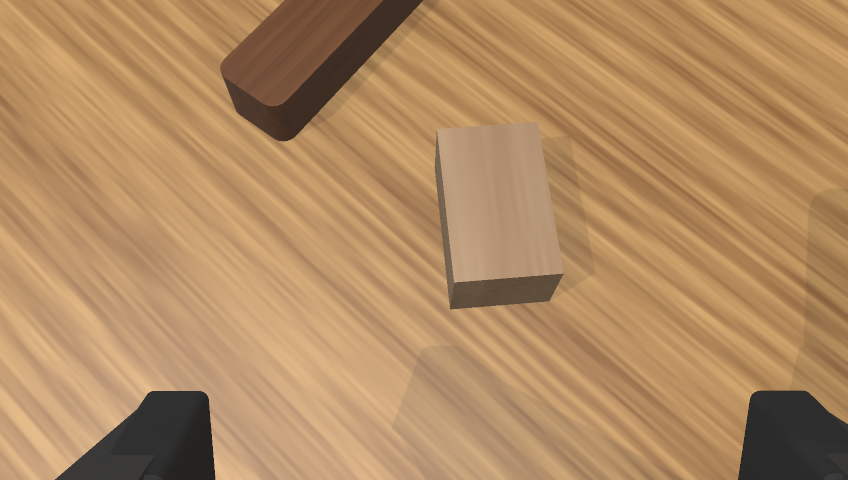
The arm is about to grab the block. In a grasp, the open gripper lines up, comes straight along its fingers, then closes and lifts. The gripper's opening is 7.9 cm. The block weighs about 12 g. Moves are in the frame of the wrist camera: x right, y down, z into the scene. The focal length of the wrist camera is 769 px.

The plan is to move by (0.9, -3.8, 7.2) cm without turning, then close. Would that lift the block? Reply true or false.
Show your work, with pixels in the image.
Open fingertips: (331, 209) and (656, 210)
Their height above the table: 1.2 cm
Way in: clear.
The fingers overlap it by 1.7 cm from their tips.
Width at the pads: 2.6 cm
Once gripped, the pads press on it head-on.
Weight: about 12 g
Center of mass: (493, 216)
The pads can hold that.
Answer: true

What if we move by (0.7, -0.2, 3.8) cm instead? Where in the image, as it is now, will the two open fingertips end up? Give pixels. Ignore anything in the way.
(301, 388) and (698, 388)

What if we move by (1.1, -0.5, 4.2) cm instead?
(323, 367) and (709, 367)
